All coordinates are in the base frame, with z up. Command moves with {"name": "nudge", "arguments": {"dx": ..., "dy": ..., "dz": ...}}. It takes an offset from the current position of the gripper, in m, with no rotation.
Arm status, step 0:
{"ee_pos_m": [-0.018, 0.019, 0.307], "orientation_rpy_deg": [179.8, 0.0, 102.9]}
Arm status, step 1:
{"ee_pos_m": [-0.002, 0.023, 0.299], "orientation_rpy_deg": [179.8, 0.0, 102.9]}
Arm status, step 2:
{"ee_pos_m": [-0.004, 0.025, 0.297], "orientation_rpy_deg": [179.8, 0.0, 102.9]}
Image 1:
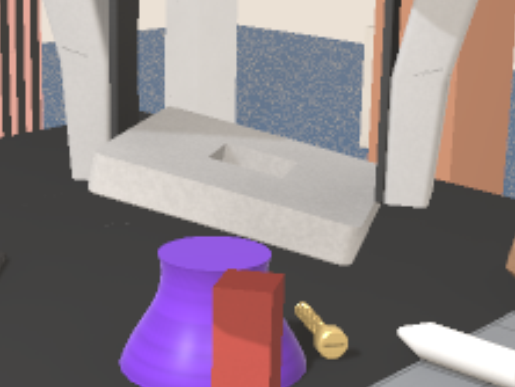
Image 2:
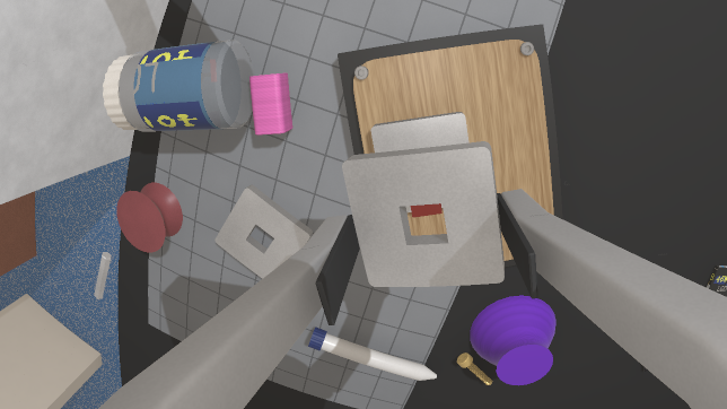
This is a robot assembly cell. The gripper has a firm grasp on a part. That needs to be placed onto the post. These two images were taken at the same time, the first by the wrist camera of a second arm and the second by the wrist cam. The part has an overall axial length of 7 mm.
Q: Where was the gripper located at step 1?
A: [-0.002, 0.023, 0.299]
